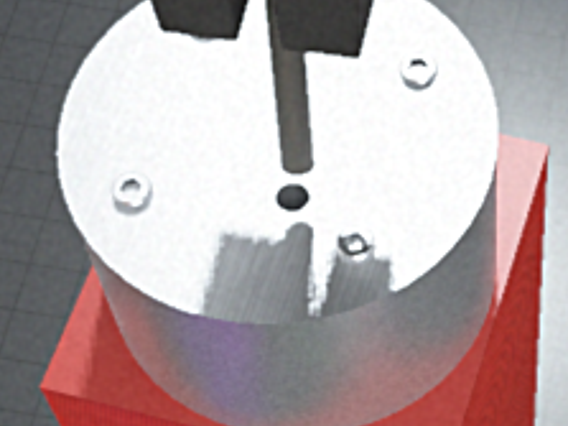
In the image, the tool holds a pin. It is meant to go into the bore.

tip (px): (297, 164)
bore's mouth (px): (292, 197)
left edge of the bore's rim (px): (274, 200)
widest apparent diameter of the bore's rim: 36 px
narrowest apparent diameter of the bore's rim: 30 px
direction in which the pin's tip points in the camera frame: [-0.04, 0.65, 0.76]
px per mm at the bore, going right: 8.2
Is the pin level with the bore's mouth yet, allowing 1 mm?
no
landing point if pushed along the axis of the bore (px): (303, 198)
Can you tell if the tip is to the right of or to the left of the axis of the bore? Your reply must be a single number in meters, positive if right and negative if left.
0.001
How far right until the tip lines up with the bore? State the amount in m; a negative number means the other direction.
-0.001
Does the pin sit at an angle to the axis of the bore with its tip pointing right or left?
left
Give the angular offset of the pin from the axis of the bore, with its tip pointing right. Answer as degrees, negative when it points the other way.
-4
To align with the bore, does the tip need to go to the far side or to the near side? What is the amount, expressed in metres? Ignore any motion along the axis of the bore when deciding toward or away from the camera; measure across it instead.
0.000 m
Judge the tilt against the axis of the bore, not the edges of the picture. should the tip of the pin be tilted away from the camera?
yes
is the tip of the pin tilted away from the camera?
no
